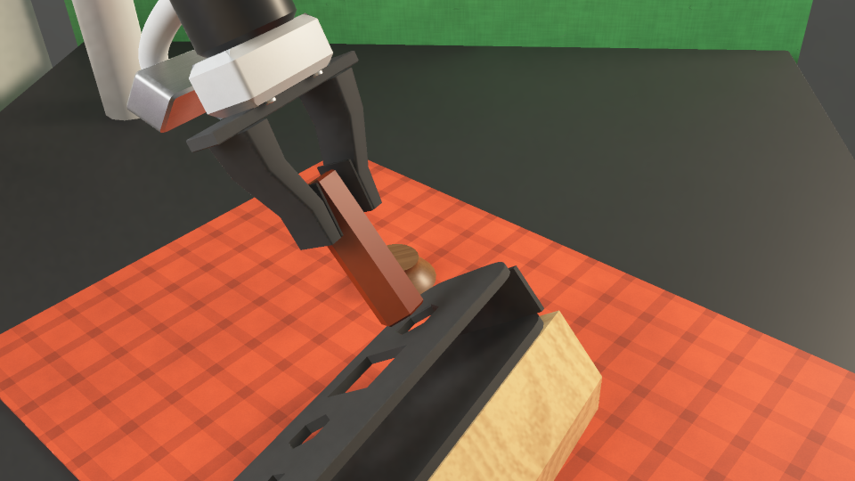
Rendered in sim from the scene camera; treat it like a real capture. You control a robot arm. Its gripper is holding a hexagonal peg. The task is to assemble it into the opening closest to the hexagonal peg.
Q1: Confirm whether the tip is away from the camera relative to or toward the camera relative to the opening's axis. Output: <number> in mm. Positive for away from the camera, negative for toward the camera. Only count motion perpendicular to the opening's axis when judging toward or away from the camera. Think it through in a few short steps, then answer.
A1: Tip at (403, 314), opening at (416, 319)
Gap along the axis ≈ 9.2 mm
Pushed straight in, it lands at (413, 328)
Its miss has a component of 6.2 px toward the camera
Scale that way ≈ 0.5 px/mm
Offset = 6.2 / 0.5 = 12.4 mm
Answer: -12.4
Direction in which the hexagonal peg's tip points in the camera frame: [0.55, 0.82, 0.18]
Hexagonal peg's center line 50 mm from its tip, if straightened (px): (346, 231)
